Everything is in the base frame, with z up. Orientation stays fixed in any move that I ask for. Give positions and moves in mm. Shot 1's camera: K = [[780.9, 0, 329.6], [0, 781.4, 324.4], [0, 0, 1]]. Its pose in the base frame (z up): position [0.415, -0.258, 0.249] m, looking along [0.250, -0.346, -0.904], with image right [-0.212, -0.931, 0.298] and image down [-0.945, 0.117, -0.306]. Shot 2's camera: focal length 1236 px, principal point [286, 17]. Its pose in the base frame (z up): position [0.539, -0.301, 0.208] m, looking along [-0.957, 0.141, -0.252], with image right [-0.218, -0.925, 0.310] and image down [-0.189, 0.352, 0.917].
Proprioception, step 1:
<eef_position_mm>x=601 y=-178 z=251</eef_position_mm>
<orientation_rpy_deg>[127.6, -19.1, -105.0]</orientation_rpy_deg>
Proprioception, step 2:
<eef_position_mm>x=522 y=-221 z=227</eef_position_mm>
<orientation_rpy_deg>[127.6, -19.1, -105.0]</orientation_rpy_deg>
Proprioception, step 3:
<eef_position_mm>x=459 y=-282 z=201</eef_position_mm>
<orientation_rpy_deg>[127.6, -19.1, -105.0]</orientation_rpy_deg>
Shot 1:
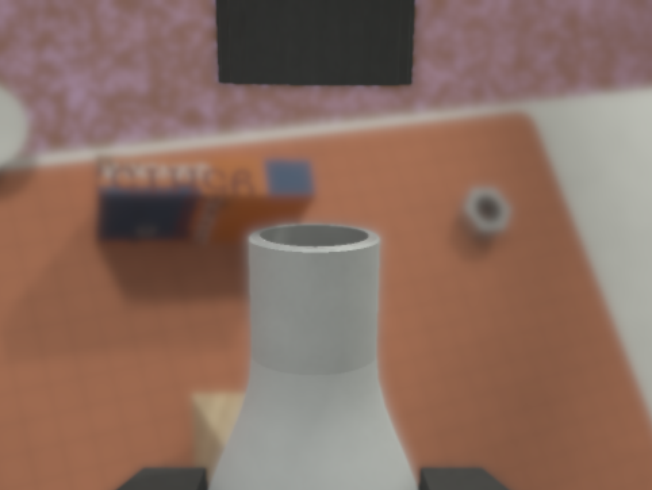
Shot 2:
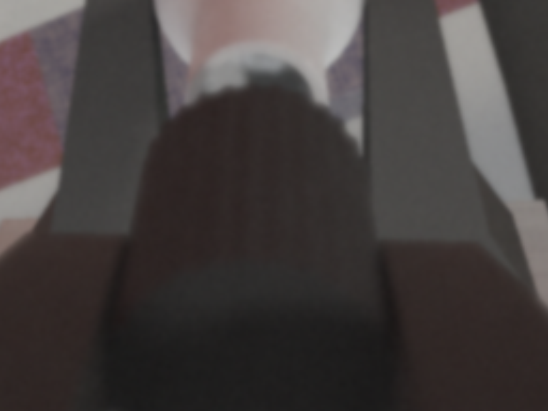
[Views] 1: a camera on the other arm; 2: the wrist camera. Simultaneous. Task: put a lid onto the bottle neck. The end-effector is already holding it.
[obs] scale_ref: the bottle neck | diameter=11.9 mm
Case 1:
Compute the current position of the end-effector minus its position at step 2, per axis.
x=-63 y=-61 z=-26
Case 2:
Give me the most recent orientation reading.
[127.6, -19.1, -105.0]
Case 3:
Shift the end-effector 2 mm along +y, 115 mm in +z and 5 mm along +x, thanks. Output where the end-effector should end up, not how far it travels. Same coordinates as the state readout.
x=464 y=-280 z=316
